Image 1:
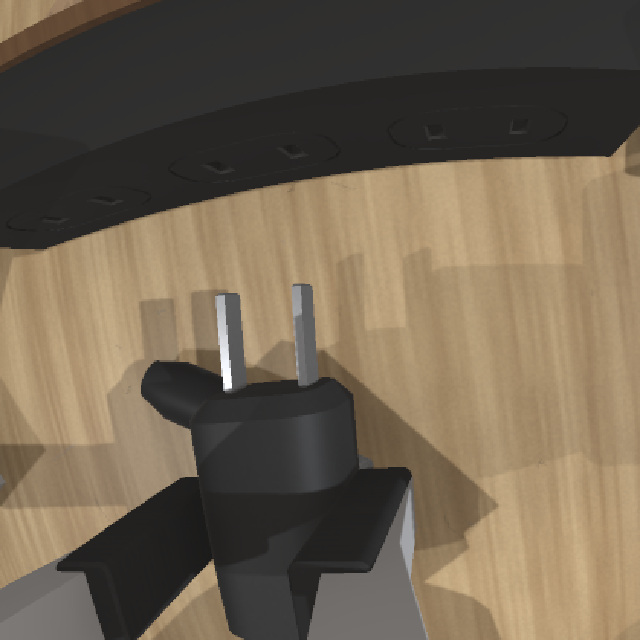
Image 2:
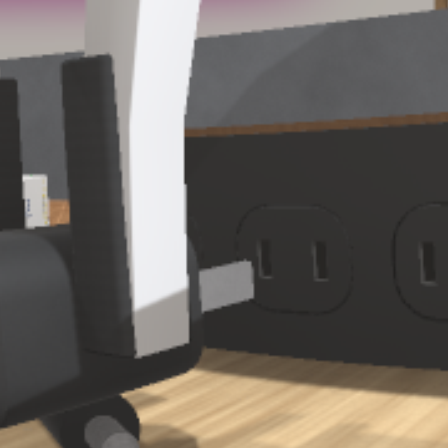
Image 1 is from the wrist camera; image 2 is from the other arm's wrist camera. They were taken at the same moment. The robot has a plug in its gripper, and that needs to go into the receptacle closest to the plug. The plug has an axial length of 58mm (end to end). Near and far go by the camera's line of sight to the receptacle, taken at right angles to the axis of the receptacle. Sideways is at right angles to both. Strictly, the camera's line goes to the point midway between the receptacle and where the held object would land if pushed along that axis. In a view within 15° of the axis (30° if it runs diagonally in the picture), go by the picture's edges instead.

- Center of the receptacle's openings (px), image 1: [254, 159]
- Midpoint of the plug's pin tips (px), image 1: [264, 288]
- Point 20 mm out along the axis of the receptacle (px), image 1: [263, 278]
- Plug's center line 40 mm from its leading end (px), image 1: [288, 527]
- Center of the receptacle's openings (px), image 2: [291, 259]
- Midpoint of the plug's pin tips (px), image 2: [221, 277]
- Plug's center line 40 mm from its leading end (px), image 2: [38, 317]
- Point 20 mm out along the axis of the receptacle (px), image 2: [227, 276]
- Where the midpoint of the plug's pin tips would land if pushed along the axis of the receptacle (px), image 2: [291, 259]
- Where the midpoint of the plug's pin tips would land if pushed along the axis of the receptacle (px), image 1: [254, 159]
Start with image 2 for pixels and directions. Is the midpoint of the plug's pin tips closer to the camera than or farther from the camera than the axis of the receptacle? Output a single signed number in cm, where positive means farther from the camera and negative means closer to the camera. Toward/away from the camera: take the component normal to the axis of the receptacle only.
0.00
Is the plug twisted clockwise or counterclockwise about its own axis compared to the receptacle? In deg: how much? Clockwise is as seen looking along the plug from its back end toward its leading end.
Counterclockwise, 1°
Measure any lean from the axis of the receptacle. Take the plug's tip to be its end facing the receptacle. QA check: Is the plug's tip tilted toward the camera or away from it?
The tip is tilted 2° toward the camera.
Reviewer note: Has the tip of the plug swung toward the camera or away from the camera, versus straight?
The tip has swung 2° toward the camera.
